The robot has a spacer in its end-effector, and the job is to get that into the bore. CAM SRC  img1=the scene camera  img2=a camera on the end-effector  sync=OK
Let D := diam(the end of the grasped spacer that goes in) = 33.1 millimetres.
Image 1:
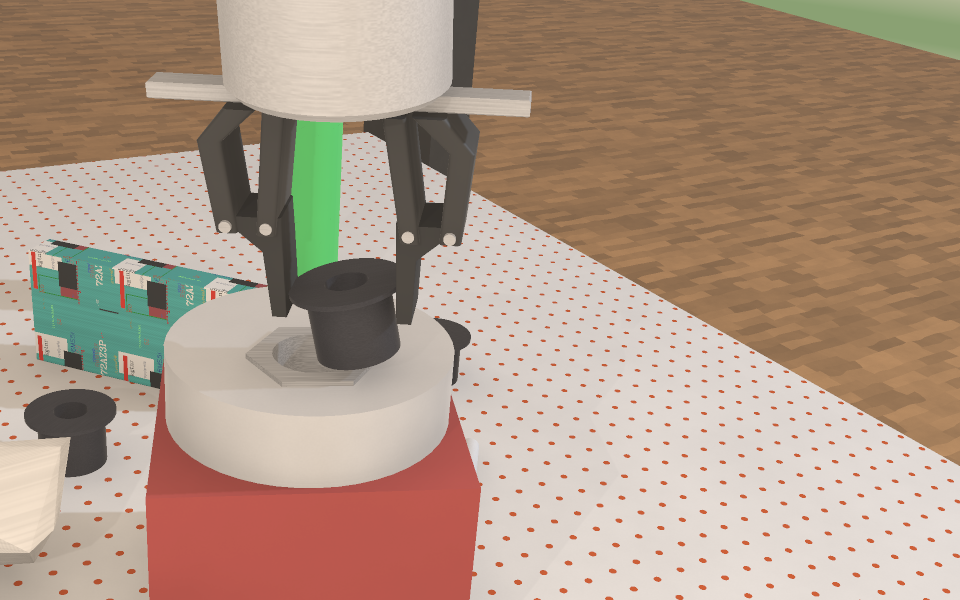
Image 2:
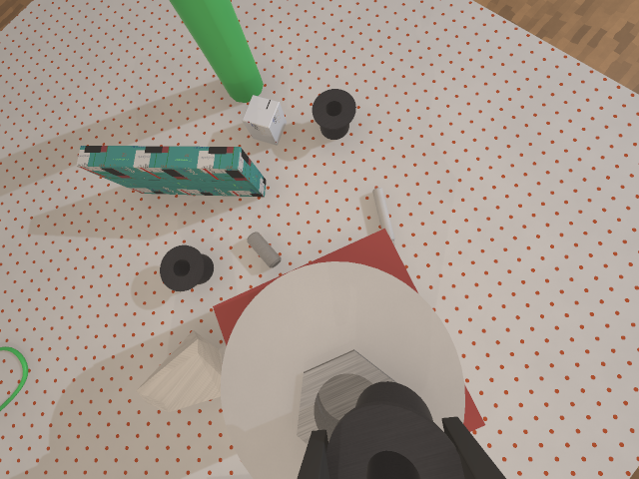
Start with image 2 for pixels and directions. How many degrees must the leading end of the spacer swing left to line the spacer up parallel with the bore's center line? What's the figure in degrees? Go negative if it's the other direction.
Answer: 12

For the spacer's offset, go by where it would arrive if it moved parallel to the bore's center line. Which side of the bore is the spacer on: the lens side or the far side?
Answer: the far side

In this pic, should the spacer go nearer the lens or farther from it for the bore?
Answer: Nearer

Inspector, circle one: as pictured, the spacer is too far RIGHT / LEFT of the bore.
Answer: Right

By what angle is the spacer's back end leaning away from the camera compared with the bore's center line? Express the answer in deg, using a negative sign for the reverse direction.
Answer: 1

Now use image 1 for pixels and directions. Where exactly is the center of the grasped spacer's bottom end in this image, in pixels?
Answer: (358, 349)

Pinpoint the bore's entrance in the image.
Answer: (314, 353)

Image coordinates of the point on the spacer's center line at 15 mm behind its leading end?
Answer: (352, 315)

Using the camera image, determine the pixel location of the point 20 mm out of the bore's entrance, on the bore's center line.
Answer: (316, 307)

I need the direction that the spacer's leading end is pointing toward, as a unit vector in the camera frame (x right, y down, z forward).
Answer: [0.12, 0.90, 0.42]

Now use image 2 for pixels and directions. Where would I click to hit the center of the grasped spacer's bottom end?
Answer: (392, 421)

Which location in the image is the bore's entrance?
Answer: (349, 412)

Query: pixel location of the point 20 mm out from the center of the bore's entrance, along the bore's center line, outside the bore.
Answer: (351, 440)

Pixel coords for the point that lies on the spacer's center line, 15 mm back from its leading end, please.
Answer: (393, 446)

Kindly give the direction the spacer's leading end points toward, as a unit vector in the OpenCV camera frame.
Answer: [0.28, 0.09, 0.95]

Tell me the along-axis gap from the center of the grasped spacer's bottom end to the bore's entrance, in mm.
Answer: 5.4

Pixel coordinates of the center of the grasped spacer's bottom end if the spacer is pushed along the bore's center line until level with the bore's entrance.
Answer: (390, 414)

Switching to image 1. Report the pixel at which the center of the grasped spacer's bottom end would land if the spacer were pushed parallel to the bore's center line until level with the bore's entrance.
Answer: (358, 361)

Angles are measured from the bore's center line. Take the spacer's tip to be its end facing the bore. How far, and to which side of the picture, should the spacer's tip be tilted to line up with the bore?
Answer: 12° to the left

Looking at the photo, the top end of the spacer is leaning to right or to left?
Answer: left
